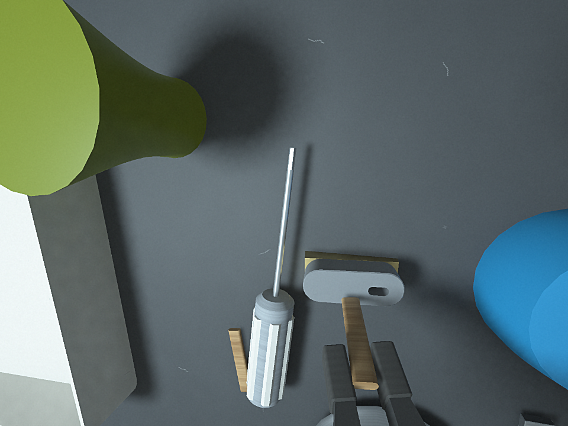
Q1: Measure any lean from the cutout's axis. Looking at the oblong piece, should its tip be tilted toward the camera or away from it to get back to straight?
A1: away

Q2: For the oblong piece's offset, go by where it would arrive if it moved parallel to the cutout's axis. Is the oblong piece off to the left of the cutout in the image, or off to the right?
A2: It's off to the left.
